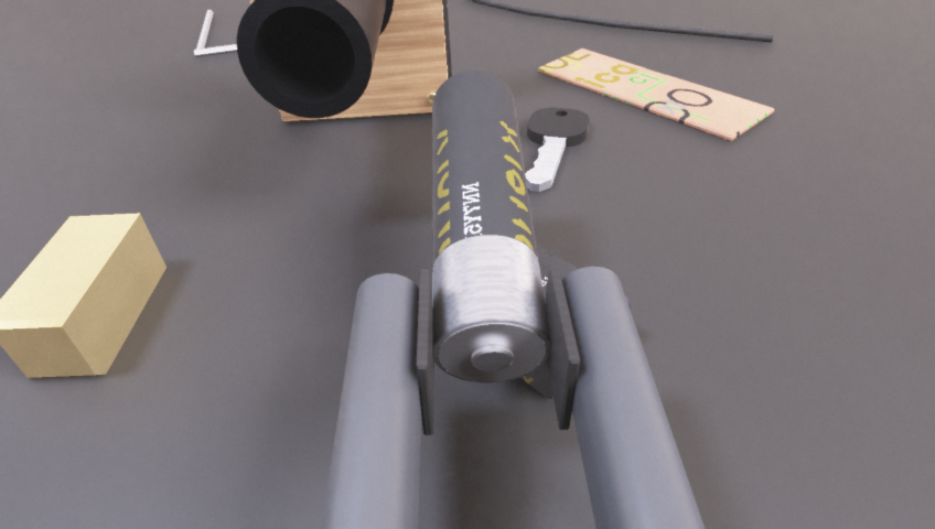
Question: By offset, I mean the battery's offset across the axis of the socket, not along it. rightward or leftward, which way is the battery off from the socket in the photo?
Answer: rightward
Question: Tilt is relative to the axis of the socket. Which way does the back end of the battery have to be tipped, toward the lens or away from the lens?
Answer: Toward the lens
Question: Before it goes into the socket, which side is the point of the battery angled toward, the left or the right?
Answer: It's angled toward the left.
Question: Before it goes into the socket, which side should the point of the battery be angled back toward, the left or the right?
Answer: It should be angled back toward the right.
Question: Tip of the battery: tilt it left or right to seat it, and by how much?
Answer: Right by 2°
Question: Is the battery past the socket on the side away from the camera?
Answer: Yes
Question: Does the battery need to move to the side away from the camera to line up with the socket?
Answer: No
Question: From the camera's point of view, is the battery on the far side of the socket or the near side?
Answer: The far side
